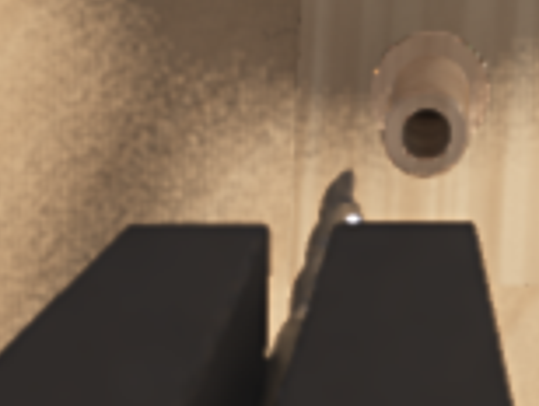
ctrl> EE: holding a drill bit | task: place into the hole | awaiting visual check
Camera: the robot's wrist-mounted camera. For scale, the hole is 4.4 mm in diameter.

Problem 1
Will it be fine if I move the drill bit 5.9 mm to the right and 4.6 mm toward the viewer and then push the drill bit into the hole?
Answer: Yes. It's already straight, so go ahead.
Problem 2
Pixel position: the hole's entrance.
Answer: [426, 134]
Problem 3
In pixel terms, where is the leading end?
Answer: [345, 188]
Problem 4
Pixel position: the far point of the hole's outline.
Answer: [421, 160]
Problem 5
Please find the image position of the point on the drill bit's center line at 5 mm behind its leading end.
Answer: [339, 209]
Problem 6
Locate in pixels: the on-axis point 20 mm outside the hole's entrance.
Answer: [418, 217]
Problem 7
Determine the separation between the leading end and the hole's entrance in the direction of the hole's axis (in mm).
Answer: 3.1
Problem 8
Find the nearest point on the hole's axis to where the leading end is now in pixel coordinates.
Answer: [425, 145]
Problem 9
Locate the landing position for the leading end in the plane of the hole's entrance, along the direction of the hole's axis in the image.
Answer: [349, 176]
